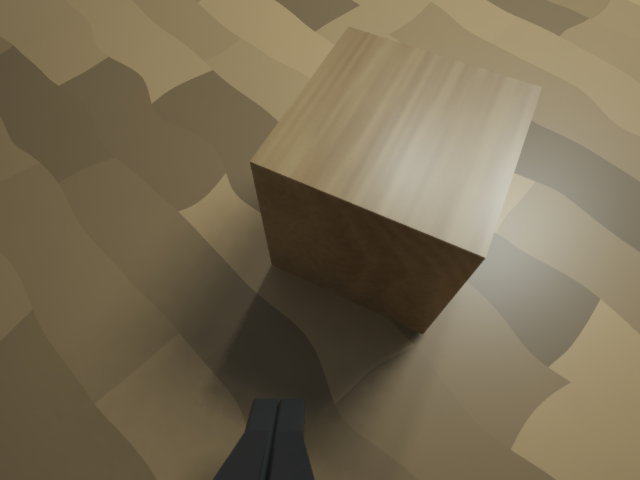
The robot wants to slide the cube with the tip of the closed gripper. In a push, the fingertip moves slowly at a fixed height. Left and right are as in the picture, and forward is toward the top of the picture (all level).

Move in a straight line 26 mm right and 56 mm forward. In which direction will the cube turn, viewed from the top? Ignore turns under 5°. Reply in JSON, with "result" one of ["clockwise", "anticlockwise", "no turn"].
{"result": "no turn"}

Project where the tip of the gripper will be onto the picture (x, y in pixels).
(362, 234)

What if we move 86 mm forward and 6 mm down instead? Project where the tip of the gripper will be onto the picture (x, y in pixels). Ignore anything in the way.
(290, 173)

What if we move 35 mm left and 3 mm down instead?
(156, 412)

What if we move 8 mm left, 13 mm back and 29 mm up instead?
(223, 462)

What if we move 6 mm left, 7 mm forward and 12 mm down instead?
(262, 391)

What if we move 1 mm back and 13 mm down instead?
(282, 419)
